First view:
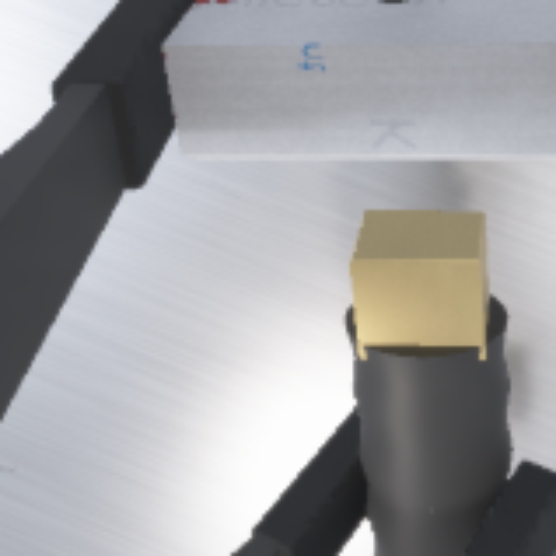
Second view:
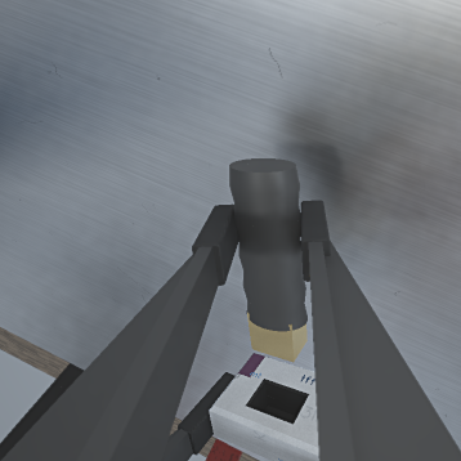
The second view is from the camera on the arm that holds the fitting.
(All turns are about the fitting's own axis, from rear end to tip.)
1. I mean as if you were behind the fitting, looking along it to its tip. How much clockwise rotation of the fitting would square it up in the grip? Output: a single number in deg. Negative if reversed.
-25
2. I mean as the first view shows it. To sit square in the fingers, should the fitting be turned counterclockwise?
no
